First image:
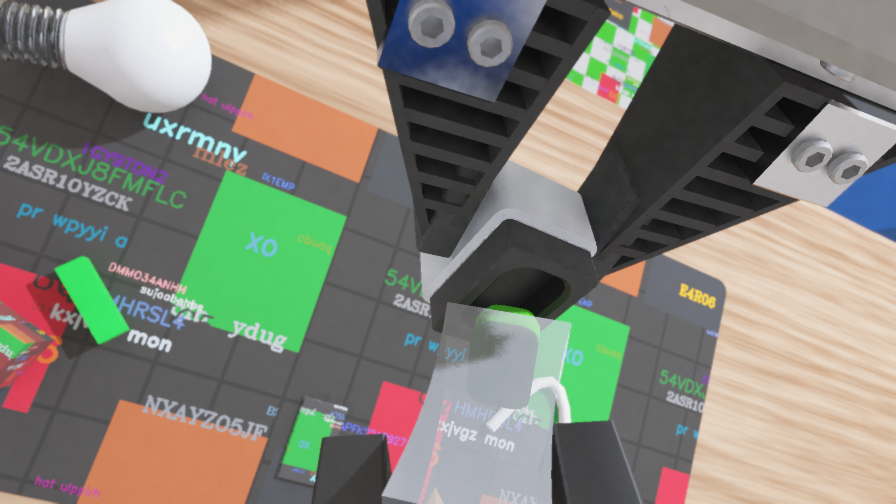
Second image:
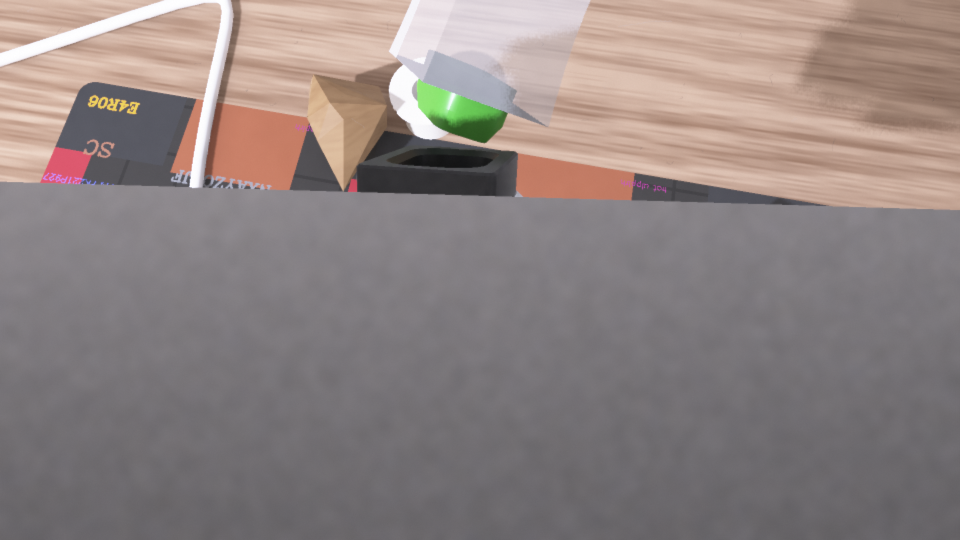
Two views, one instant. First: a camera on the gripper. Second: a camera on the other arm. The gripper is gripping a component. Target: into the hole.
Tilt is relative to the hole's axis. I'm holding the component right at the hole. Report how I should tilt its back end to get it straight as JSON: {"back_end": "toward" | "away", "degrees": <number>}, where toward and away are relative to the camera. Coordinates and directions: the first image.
{"back_end": "away", "degrees": 14}
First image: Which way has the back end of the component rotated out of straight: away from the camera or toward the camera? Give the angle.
Toward the camera, 14°
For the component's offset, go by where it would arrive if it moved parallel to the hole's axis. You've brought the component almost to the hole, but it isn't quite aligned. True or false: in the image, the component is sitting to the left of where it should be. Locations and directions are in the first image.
True
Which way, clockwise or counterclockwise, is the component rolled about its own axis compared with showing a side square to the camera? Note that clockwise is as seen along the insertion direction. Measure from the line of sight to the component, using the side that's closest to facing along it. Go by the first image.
counterclockwise
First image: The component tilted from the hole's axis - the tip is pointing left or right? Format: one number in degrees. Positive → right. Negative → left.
14
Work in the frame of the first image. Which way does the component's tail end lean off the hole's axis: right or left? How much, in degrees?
14 deg left
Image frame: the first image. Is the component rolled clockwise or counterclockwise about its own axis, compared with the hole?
counterclockwise
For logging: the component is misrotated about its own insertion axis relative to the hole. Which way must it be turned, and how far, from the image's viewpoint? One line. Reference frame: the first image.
clockwise 32 degrees
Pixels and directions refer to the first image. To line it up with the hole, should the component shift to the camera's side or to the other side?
the camera's side
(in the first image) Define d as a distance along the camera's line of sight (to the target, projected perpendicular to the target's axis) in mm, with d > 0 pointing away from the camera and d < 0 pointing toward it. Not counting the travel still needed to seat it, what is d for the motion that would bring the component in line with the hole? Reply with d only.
-2
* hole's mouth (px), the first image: (512, 307)
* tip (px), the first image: (507, 336)
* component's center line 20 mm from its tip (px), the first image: (490, 420)
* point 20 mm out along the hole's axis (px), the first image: (529, 401)
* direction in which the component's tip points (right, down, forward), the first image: [0.22, -0.58, 0.78]
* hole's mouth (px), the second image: (446, 157)
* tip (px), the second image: (451, 124)
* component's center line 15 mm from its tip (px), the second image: (484, 34)
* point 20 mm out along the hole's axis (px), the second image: (448, 27)
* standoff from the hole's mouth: 5 mm
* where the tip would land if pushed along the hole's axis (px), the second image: (450, 155)
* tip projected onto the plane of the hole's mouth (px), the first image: (504, 314)
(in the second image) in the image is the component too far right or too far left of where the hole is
too far right
